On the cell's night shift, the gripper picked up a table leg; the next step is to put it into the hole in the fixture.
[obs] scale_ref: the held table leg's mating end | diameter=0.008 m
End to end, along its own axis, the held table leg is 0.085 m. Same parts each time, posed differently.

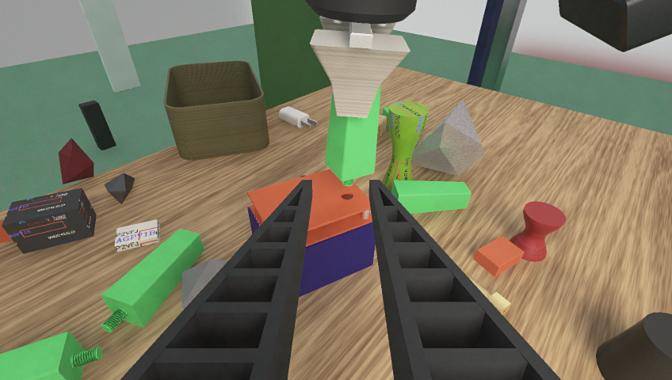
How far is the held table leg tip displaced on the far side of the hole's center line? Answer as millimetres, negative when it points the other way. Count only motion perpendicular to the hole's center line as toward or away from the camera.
-5.0

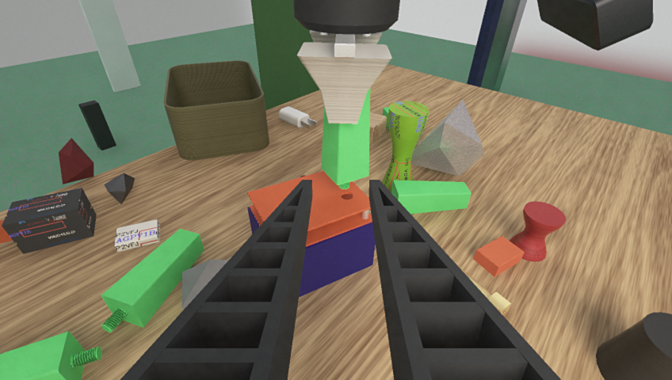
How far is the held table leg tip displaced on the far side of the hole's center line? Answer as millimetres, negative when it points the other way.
1.2
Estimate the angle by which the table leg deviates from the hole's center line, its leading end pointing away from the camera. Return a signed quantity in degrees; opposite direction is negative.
0.4

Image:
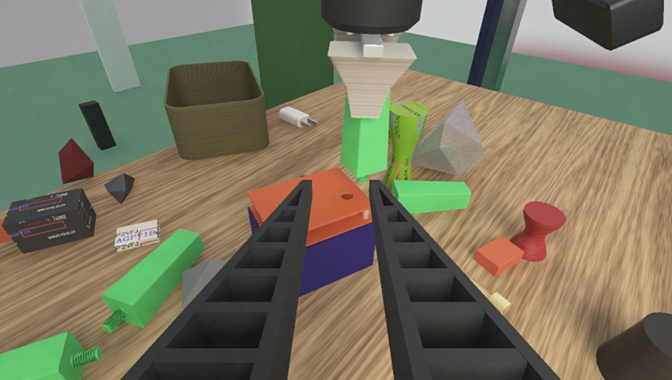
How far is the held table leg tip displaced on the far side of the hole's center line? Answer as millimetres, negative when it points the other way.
12.0
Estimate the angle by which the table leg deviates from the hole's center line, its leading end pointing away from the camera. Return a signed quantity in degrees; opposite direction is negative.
-1.1

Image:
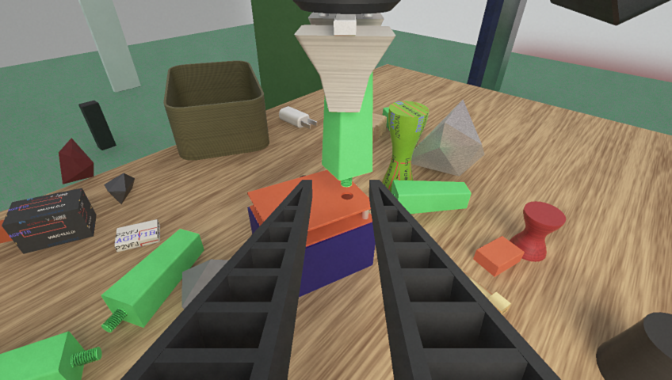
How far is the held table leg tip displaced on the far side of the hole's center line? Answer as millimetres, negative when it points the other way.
-9.1
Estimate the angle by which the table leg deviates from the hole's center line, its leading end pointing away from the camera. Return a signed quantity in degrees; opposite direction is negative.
-3.5

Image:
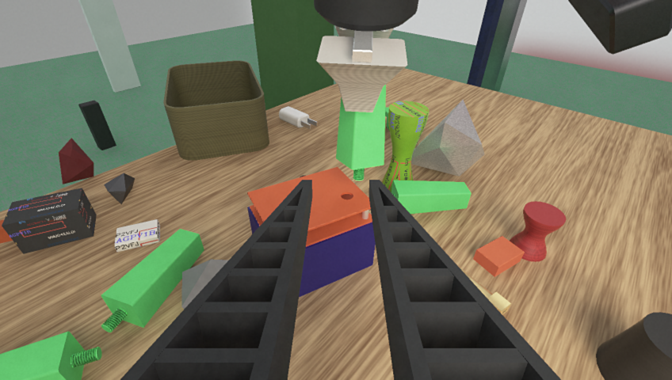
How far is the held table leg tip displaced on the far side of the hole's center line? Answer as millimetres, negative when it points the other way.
2.5
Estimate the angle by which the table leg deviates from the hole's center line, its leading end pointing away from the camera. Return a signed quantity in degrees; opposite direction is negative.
-11.7
